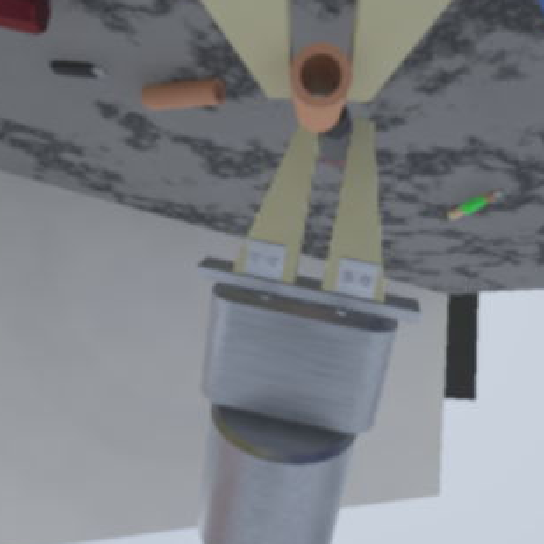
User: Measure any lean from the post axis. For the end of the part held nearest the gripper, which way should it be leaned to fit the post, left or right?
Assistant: left

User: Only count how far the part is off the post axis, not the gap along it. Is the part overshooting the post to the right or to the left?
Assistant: left

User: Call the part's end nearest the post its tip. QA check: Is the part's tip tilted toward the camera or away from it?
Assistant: The tip is tilted 13.1° away from the camera.

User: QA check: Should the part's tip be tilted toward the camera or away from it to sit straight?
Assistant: The tip should be tilted 13.1° toward the camera.
